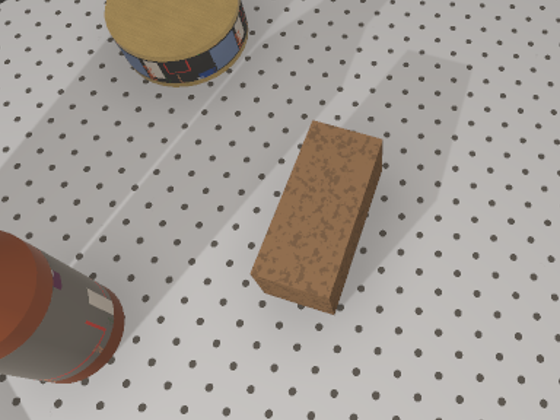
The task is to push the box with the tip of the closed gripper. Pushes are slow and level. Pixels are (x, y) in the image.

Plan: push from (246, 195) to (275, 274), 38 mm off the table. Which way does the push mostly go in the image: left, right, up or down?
down

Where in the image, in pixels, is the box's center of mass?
(323, 216)

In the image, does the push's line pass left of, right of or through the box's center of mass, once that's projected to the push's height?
Left of it

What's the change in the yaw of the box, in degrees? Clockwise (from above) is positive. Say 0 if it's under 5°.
-21
